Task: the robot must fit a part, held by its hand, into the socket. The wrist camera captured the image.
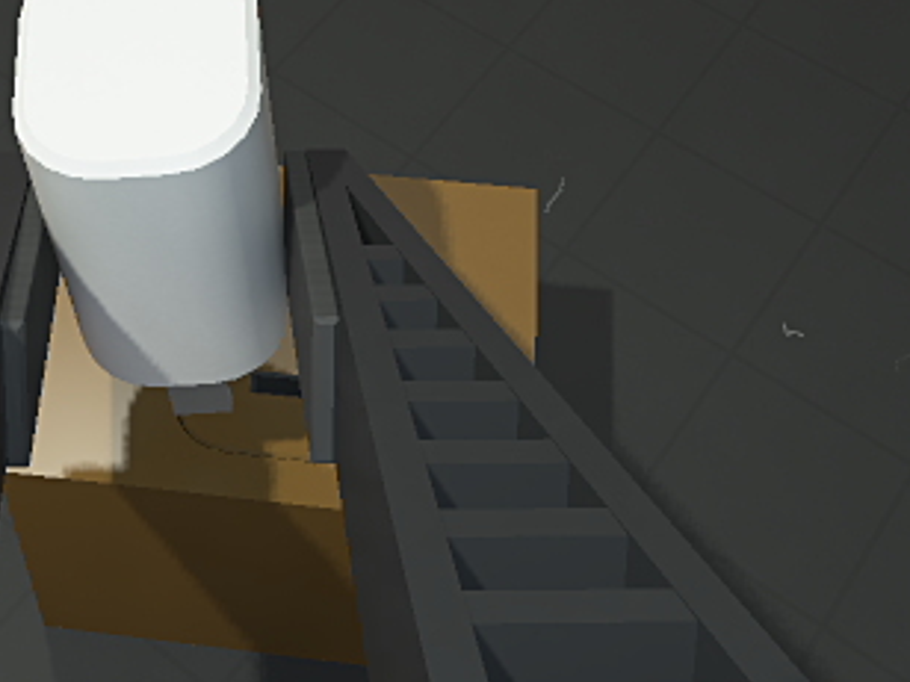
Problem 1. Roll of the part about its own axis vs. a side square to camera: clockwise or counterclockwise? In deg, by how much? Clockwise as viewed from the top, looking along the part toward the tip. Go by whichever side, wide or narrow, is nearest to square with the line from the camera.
clockwise, 10 deg
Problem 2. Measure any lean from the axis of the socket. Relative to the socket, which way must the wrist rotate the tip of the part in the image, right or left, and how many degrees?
Left, 4 degrees
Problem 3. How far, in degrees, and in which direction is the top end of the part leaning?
4° to the left
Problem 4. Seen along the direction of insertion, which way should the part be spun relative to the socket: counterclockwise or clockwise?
It should be spun clockwise.
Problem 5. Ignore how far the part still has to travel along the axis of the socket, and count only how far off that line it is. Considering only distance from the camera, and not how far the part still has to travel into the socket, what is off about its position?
It is too close to the camera
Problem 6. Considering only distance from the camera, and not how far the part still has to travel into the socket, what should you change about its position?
Move it farther from the camera
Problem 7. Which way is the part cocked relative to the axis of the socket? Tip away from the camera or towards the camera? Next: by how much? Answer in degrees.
towards, 1 deg
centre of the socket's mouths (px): [289, 335]
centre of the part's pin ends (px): [202, 355]
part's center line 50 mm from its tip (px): [142, 79]
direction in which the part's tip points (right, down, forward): [0.11, 0.64, 0.76]
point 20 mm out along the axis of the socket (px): [290, 243]
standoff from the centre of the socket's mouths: 7.6 mm
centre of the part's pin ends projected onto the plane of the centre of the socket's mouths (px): [205, 387]
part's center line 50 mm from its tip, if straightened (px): [182, 82]
